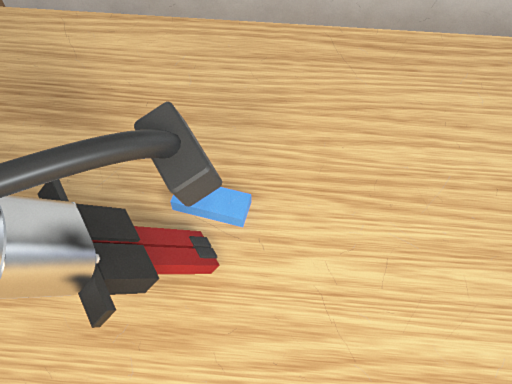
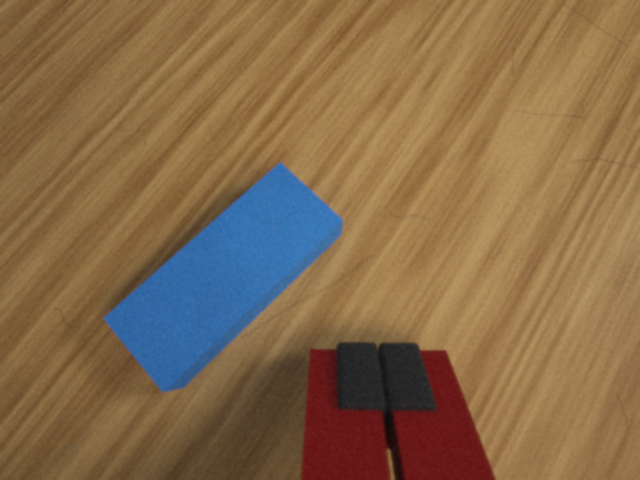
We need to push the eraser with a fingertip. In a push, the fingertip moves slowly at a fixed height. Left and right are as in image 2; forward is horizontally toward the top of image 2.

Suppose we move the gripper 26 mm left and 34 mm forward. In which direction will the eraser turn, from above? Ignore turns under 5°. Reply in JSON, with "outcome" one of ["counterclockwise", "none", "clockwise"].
{"outcome": "counterclockwise"}

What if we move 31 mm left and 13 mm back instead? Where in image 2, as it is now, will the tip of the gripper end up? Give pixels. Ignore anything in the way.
[229, 426]
